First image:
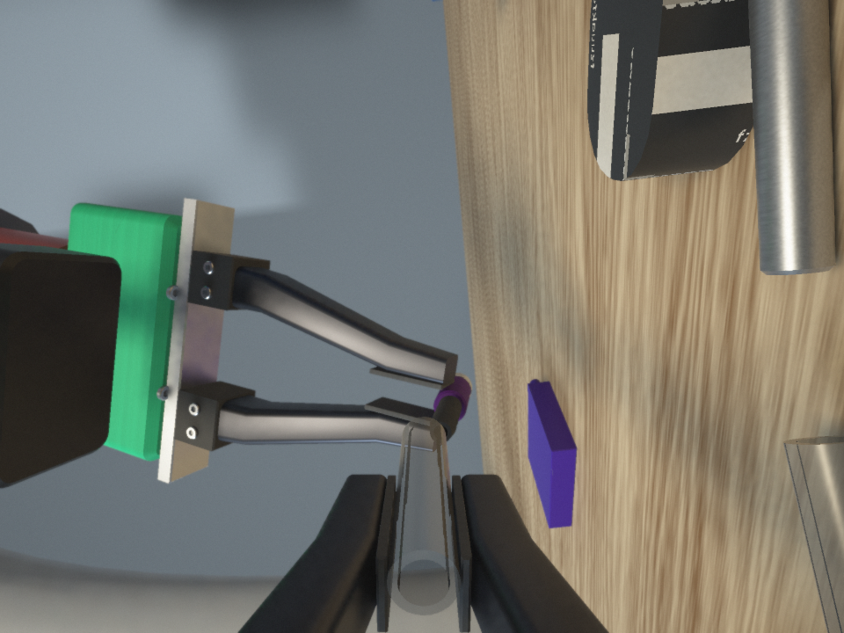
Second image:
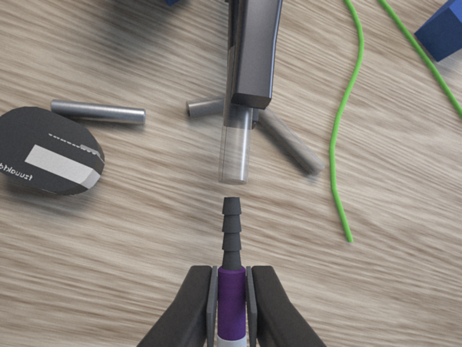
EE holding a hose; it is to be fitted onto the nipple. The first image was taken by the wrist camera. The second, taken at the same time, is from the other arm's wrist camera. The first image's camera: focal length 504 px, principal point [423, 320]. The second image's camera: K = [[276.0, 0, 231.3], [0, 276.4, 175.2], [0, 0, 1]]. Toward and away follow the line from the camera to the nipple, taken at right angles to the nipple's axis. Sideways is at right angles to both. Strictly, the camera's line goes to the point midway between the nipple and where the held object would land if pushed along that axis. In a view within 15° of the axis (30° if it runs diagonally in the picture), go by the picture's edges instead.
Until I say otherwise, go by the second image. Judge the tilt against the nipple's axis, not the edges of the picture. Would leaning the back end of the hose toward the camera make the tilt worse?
No
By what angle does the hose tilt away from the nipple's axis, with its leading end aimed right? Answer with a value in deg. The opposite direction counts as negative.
-5
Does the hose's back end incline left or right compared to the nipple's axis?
Right
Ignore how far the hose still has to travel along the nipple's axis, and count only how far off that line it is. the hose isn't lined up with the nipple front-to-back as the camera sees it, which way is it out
forward, toward the camera
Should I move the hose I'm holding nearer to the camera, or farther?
I should move it farther.
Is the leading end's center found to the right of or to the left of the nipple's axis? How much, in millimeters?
0.2 mm right
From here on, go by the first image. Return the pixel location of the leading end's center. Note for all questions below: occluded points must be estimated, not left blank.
[424, 437]
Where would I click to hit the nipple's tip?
[440, 432]
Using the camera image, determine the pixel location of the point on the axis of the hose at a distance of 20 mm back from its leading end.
[423, 481]
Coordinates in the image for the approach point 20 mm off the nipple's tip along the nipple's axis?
[429, 463]
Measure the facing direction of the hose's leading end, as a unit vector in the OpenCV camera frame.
[0.00, -0.19, 0.98]
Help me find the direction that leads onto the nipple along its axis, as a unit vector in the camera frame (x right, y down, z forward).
[0.15, -0.09, 0.99]
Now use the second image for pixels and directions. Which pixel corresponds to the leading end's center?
[232, 182]
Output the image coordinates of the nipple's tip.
[231, 197]
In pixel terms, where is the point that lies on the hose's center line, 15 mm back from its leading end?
[235, 138]
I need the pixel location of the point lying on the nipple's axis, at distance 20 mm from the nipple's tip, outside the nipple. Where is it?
[231, 137]
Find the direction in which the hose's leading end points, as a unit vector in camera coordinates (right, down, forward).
[-0.08, 0.98, -0.20]
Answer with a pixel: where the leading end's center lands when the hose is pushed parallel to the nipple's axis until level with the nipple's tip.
[232, 197]
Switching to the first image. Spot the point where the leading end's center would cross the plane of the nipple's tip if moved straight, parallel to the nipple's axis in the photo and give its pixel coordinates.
[427, 430]
